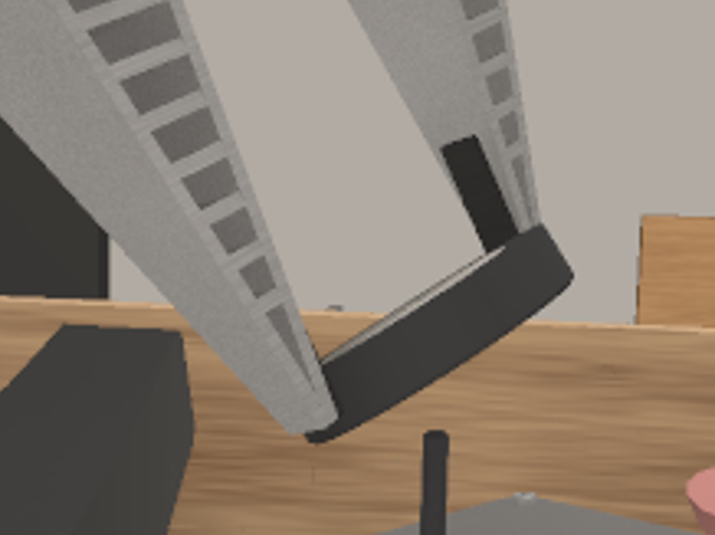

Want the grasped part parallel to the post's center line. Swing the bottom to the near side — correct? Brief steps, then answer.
If it were straight, the grasped part would be seen about 81° from end-on
It's seen about 85° from end-on
Its rear end leans 85 - 81 = 4° to the far side, so its bottom points to the near side
So: No
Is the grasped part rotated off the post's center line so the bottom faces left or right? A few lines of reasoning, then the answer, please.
Bottom at (444, 360)
10 mm back along its center line: (411, 308)
If it were straight, that would be at (446, 299)
The difference has a component of 34.9 px left
At about 6.16 px/mm, that's 34.9 / 6.16 = 5.7 mm
Its rear end leans asin(5.7 / 10) = 35° that way, so its bottom points right
So: Right
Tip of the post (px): (436, 431)
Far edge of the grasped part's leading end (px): (448, 344)
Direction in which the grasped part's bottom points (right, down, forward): [0.53, 0.84, 0.09]
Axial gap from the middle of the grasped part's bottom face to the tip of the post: 14.2 mm
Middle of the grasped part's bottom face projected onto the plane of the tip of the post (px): (440, 445)
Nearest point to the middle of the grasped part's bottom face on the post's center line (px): (439, 349)
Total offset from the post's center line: 11.2 mm
